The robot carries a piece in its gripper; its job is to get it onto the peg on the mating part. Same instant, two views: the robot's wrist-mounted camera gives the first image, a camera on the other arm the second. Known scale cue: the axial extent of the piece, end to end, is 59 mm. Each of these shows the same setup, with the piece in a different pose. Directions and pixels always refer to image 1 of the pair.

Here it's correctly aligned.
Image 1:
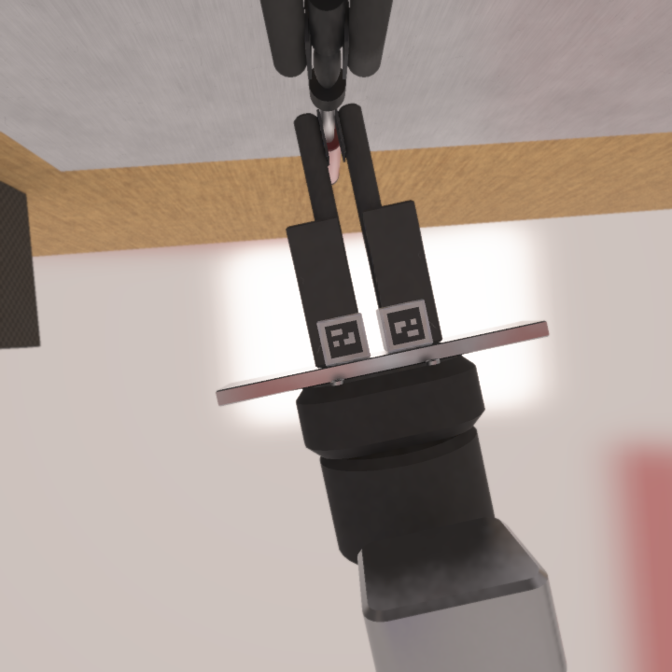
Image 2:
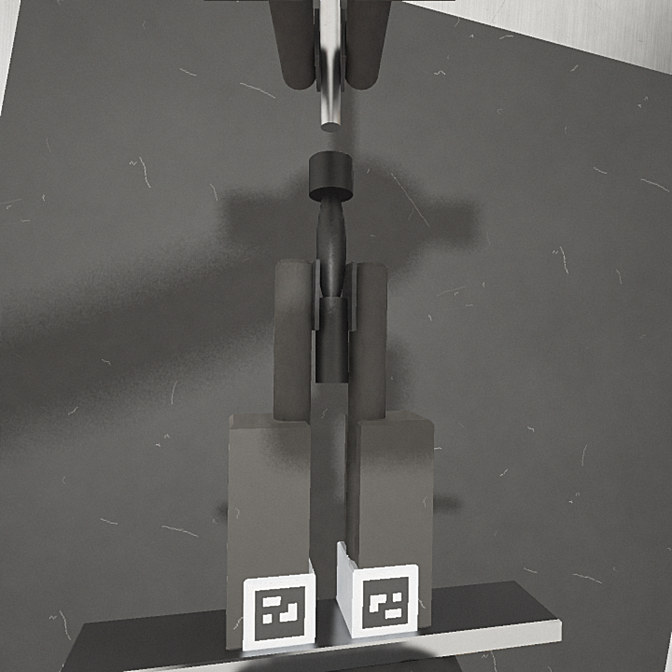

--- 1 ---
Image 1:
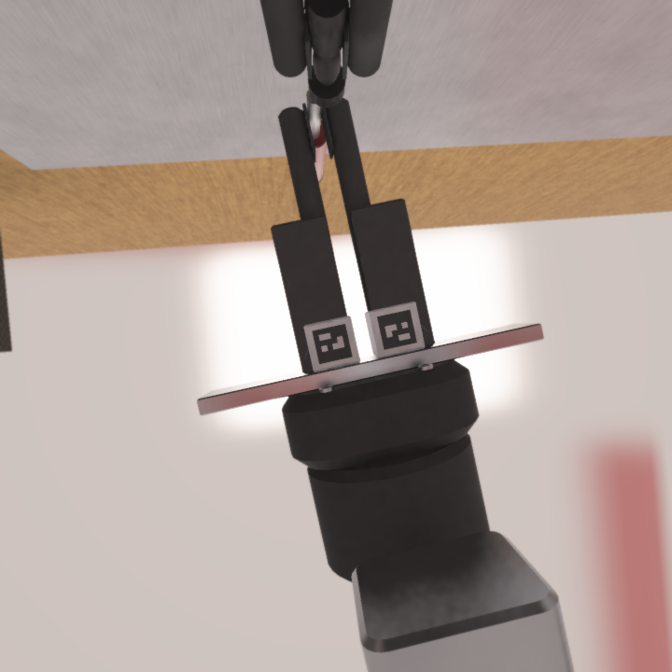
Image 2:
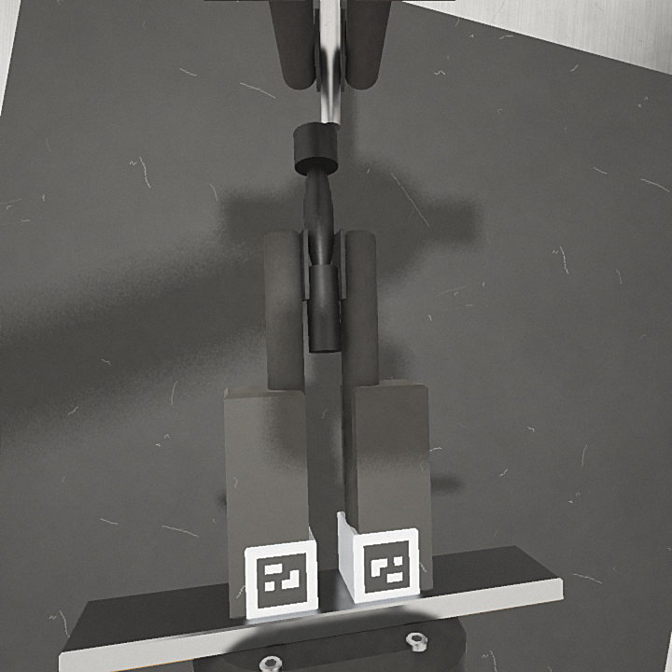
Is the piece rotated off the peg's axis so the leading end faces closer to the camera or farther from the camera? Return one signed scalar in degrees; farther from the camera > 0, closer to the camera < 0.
3
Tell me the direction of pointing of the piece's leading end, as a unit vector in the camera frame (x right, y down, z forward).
[-0.02, -0.16, 0.99]
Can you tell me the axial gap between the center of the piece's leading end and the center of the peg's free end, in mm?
1.3 mm
